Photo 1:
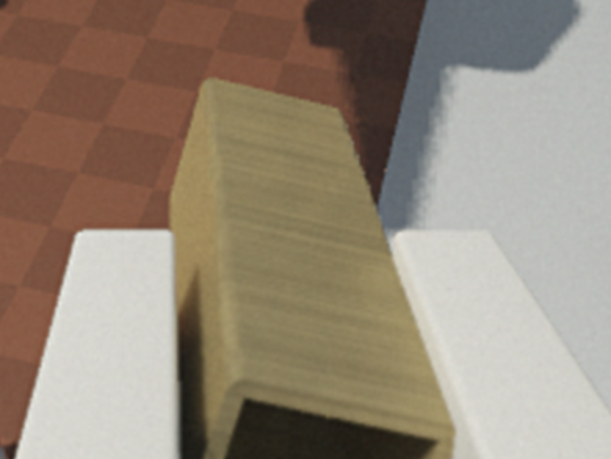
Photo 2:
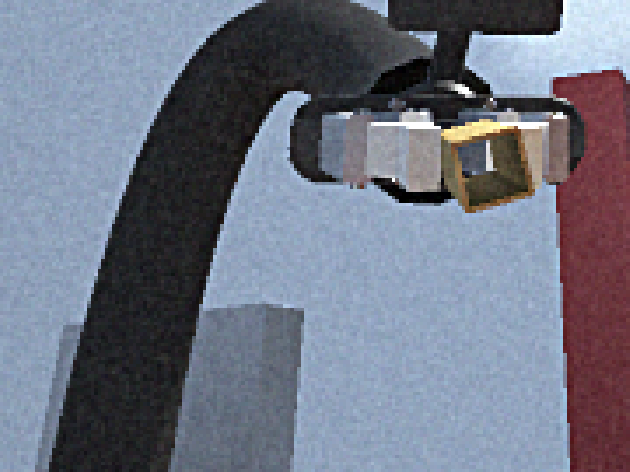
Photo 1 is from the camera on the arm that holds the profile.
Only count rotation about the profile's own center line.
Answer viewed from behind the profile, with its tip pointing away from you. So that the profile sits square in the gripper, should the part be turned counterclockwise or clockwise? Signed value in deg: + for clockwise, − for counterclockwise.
-14.3

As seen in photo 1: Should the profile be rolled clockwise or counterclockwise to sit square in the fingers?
Counterclockwise
